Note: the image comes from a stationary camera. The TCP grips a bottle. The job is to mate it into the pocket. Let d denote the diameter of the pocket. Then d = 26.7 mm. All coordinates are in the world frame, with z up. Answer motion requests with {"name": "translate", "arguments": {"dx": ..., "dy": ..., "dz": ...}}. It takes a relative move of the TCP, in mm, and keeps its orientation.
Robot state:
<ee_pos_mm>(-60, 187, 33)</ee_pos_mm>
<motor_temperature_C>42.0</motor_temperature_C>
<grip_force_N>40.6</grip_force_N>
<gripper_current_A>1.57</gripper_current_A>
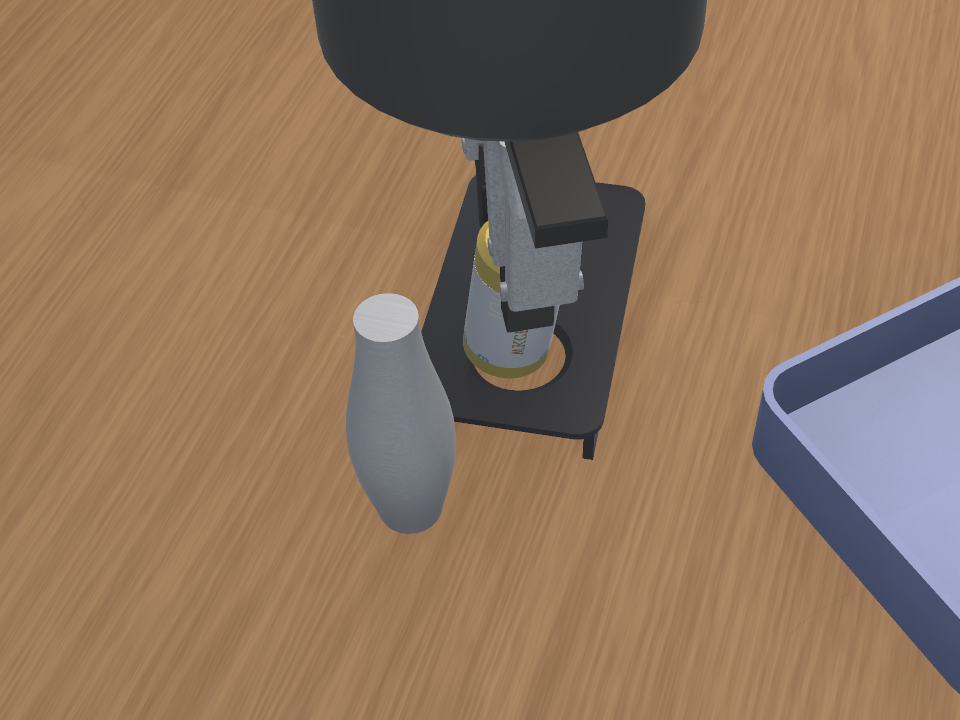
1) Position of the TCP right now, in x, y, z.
(-60, 187, 33)
